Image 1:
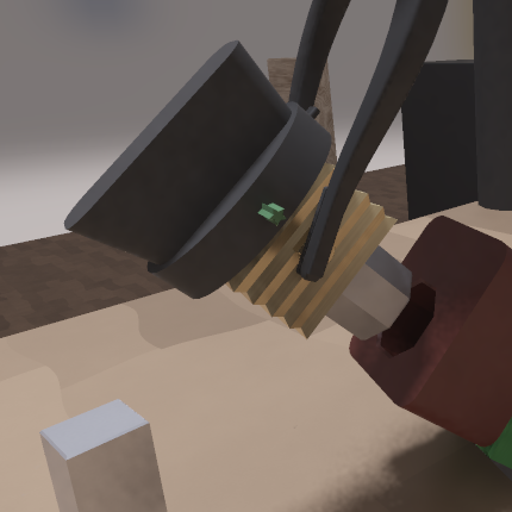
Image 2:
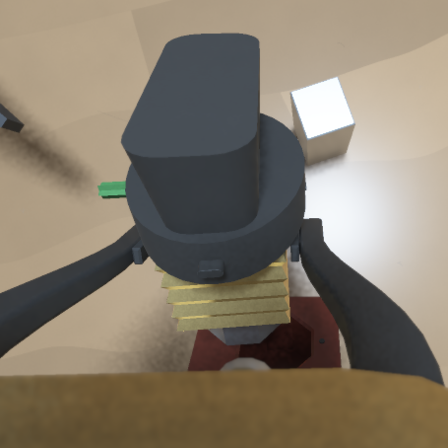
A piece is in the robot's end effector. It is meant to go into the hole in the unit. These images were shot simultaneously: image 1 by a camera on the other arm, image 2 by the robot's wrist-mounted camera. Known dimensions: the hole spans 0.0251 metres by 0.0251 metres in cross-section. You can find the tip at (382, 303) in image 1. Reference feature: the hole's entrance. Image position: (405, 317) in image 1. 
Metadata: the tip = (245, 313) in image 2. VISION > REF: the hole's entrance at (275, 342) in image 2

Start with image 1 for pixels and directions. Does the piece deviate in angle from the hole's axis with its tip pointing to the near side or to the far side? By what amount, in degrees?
1 degree to the far side
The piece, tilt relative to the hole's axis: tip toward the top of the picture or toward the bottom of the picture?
Down
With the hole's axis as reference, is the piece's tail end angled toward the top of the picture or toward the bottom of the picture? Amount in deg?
5 degrees up
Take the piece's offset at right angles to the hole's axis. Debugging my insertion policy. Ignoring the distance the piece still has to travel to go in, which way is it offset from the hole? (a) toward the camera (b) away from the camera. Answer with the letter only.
a
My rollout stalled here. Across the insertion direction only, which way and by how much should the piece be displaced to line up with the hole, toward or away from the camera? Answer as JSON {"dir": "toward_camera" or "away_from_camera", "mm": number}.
{"dir": "away_from_camera", "mm": 9.1}
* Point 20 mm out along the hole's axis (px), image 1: (359, 289)
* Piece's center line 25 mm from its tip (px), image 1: (321, 257)
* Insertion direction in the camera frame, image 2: [-0.01, 0.80, 0.60]
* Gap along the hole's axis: 15.8 mm
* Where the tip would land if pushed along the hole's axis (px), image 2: (249, 344)
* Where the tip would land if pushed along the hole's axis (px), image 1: (418, 325)
